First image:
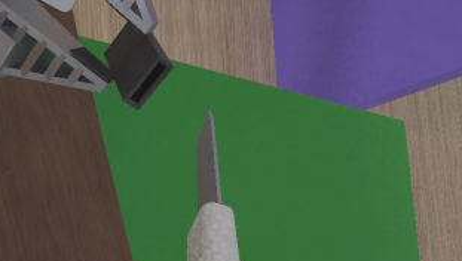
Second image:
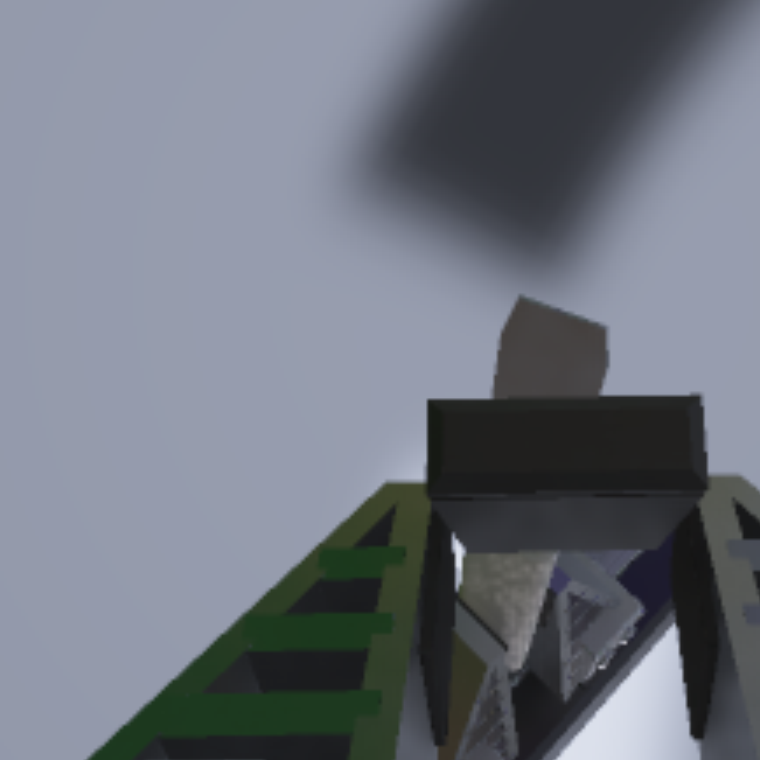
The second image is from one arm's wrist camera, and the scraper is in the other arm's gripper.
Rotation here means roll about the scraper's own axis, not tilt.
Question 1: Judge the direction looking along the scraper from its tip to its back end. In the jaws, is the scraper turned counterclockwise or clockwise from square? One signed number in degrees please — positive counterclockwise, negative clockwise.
23
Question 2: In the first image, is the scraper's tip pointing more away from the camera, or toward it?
Away
